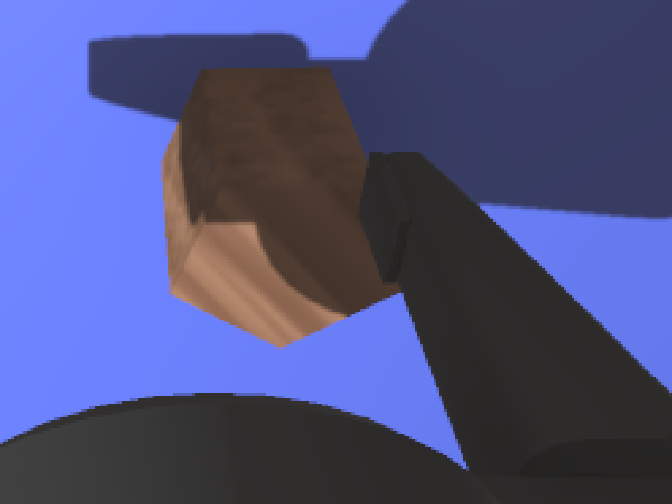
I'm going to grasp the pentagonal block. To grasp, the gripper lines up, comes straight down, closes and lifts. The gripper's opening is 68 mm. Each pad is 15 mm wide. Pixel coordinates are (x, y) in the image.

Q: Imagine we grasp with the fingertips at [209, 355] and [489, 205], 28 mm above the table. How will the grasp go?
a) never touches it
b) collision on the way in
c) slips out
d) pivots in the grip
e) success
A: e
